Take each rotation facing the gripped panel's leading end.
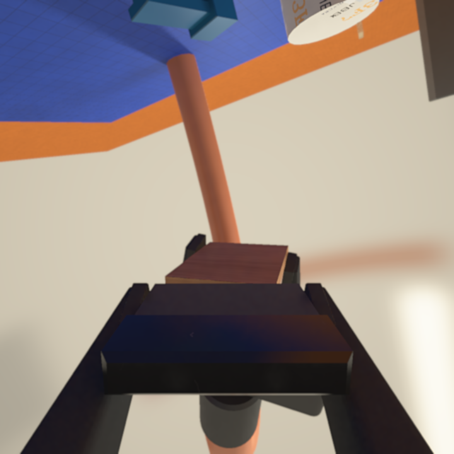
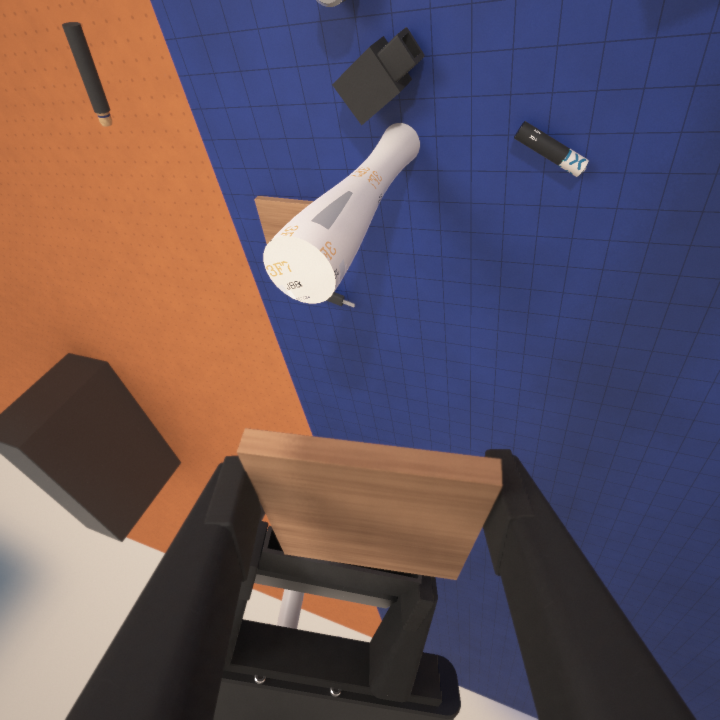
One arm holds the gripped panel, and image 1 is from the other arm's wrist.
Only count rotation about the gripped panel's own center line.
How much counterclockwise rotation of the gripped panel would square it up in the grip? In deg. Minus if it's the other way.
-9
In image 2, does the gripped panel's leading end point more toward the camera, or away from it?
Away
